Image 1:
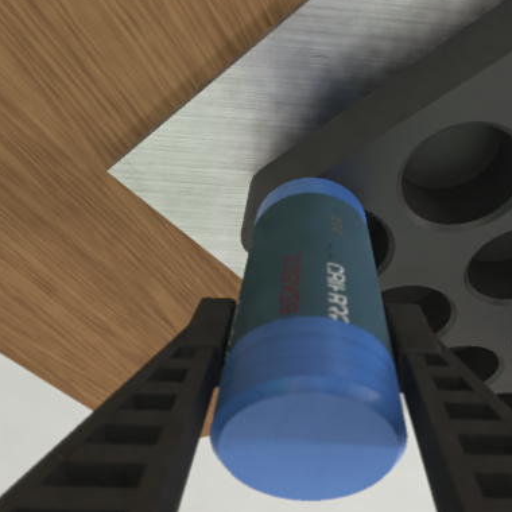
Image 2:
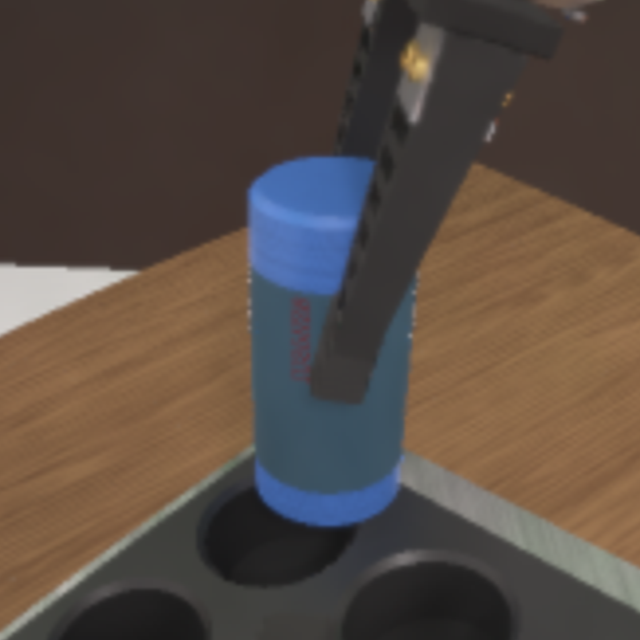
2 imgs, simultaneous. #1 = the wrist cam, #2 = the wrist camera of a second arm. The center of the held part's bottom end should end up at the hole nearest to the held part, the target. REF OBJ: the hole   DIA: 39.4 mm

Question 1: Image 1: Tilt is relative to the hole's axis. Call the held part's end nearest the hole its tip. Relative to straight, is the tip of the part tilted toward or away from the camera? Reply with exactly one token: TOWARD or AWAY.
AWAY

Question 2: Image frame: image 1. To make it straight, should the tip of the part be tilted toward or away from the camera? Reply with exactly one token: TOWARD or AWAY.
TOWARD

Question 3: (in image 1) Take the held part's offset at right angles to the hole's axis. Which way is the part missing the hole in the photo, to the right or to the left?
It's missing it to the left.

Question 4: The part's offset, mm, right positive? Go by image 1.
-9 mm

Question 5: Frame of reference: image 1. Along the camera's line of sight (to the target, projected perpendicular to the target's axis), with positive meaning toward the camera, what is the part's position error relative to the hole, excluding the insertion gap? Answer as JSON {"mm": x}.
{"mm": 15}
